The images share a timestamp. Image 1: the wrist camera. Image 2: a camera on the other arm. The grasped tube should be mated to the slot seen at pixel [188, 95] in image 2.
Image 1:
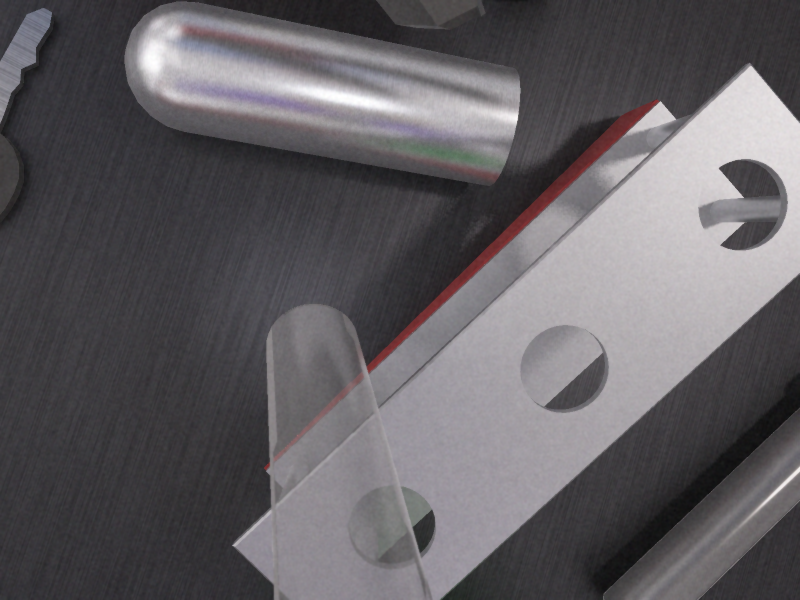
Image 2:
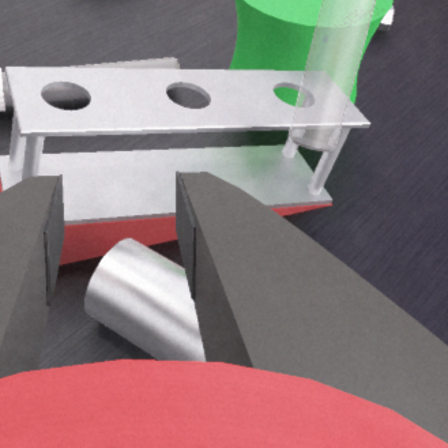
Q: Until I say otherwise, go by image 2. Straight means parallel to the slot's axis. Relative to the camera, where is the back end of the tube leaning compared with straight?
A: Away from the camera
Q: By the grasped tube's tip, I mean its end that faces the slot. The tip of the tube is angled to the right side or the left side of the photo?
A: It is angled to the right side.
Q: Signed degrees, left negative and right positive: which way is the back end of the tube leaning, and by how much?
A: -6°
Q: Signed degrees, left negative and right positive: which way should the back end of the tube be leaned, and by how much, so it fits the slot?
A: +6°
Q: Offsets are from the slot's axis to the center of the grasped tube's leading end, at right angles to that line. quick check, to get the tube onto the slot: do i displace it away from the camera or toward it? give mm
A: away from the camera, 11.7 mm
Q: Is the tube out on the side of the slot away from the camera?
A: No
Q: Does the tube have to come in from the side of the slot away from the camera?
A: No
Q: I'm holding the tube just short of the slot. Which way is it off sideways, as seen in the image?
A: Right.
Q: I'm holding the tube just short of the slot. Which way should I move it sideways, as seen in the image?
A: Left.
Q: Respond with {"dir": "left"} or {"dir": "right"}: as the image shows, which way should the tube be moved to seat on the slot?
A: {"dir": "left"}
